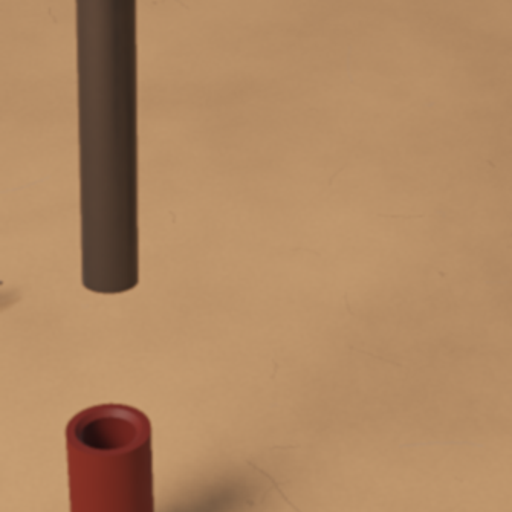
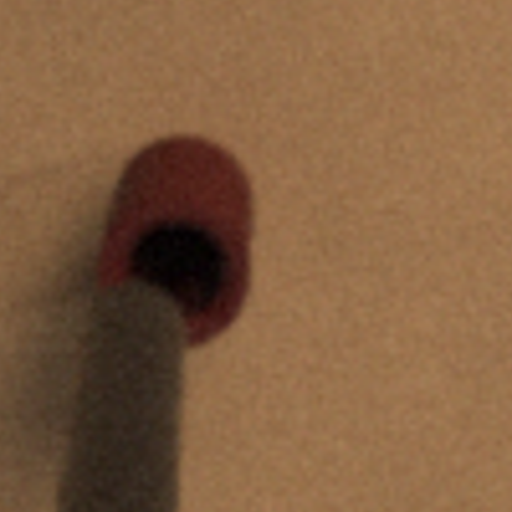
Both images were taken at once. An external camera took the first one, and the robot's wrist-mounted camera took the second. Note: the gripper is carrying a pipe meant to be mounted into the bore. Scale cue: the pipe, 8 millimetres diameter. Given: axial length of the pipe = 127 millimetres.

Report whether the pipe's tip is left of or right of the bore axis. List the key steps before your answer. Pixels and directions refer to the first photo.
Tip at (110, 280), bore at (108, 429)
Gap along the axis ≈ 28.6 mm
Pushed straight in, it lands at (117, 440)
Its miss has a component of 8.4 px right
Scale that way ≈ 6.83 px/mm
Offset = 8.4 / 6.83 = 1.2 mm
Answer: Right
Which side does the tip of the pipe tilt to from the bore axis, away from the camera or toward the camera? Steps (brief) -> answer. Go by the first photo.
Tip at (110, 280)
30 mm back along its center line: (107, 83)
If it were straight, that would be at (101, 94)
The difference has a component of 11.1 px away from the camera
At about 3.5 px/mm, that's 11.1 / 3.5 = 3.2 mm
Its rear end leans asin(3.2 / 30) = 6° that way, so its tip points toward the camera
Answer: Toward
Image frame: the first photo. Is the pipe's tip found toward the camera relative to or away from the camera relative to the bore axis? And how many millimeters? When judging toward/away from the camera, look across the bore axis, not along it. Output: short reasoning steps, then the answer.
The first photo: tip at (110, 280), bore at (108, 429)
The second photo: tip at (132, 333), bore at (173, 275)
Let g be the gap along the axis, d the offset away from the first photo's camera, and s the offset to the right in the first photo
s ≈ 1.2 mm
In the first photo it looks 20.7 mm out along the axis: 0.79 g + 0.61 d = 20.7
In the second photo it looks 4.7 mm out along the axis: 0.24 g + 0.86 d + 0.44 s = 4.7
Solving: g = 28.6 mm, d = -3.1 mm
Answer: 3.1 mm toward
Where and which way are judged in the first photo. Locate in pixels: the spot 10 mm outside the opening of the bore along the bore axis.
(105, 375)
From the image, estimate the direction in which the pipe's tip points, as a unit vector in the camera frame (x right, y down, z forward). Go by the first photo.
[-0.06, 0.91, 0.40]
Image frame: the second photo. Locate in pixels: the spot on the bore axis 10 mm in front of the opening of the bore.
(169, 304)
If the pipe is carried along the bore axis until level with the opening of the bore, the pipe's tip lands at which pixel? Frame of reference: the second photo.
(147, 246)
